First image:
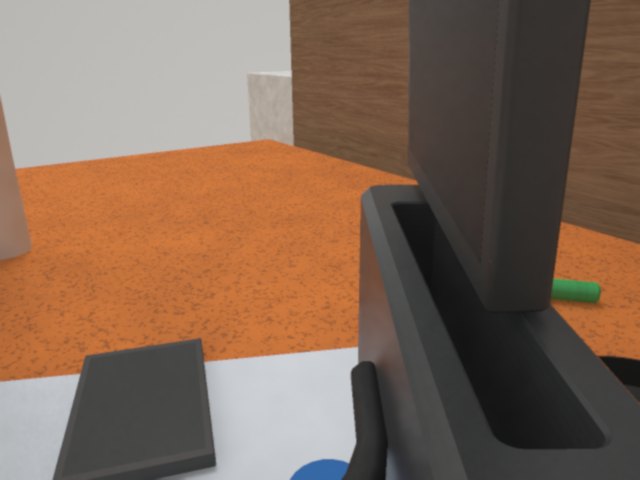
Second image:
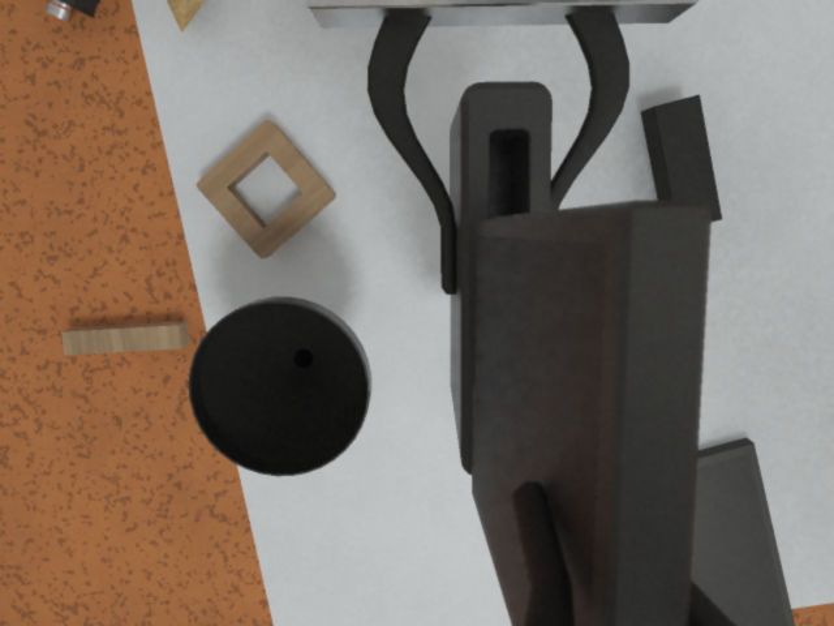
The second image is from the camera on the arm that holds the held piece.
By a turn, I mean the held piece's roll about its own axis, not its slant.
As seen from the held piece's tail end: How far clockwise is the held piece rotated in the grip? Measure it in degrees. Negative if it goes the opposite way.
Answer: 1
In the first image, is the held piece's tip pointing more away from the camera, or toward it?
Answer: away
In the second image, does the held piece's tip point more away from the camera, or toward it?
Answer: away
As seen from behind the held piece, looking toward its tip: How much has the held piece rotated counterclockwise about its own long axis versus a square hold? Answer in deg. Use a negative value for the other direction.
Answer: -1
